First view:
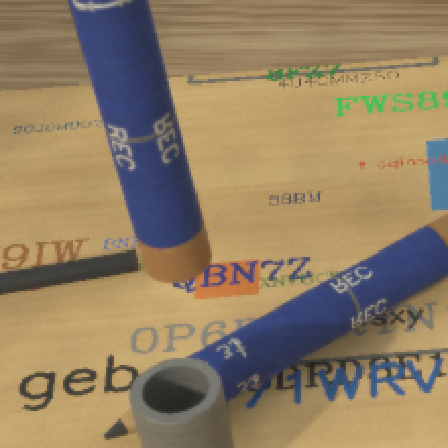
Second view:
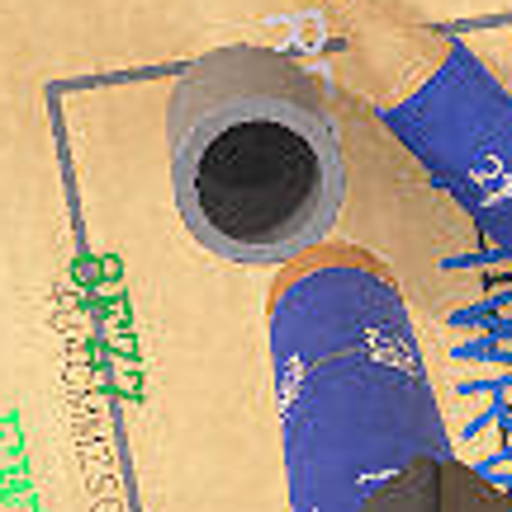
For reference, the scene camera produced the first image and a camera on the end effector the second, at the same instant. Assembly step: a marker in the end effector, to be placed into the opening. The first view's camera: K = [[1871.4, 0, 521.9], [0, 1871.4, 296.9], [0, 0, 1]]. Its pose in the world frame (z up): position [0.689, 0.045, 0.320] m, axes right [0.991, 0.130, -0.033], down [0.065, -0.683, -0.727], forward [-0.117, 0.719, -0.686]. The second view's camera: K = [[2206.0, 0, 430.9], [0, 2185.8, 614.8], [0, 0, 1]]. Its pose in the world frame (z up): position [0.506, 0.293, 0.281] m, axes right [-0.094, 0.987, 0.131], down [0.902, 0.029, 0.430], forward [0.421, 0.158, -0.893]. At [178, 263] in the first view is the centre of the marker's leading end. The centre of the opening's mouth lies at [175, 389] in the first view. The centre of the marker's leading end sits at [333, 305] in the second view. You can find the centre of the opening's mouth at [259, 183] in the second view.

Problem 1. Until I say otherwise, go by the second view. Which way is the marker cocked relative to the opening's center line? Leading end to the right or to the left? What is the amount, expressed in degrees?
Right, 1 degree
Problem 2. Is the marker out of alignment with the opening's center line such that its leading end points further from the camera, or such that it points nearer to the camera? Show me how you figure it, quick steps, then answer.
If it were straight, the marker would be seen about 18° from end-on
It's seen about 16° from end-on
Its tail end leans 18 - 16 = 2° nearer to the camera, so its leading end points further from the camera
Answer: Further
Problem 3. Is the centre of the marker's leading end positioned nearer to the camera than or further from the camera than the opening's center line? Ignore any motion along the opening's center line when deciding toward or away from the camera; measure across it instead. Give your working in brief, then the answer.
The second view: leading end at [333, 305], opening at [259, 183]
The first view: leading end at [178, 263], opening at [175, 389]
Let g be the gap along the axis, d the offset away from the second view's camera, and s the offset to the right in the second view
s ≈ 4.3 mm
In the second view it looks 13.8 mm out along the axis: 0.26 g + 0.97 d - 0.03 s = 13.8
In the first view it looks 25.2 mm out along the axis: 0.71 g - 0.07 d + 0.7 s = 25.2
Solving: g = 31.8 mm, d = 5.8 mm
Answer: Further
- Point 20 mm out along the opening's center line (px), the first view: [160, 322]
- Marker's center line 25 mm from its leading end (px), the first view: [154, 171]
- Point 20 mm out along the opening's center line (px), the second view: [270, 230]
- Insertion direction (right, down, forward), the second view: [-0.13, -0.43, 0.89]
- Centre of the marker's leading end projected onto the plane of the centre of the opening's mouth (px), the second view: [308, 223]
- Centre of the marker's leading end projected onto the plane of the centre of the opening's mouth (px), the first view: [202, 371]
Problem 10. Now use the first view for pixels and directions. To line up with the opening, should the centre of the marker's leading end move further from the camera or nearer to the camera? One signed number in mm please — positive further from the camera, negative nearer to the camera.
-3.7
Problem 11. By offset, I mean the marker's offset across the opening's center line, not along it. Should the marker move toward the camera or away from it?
toward
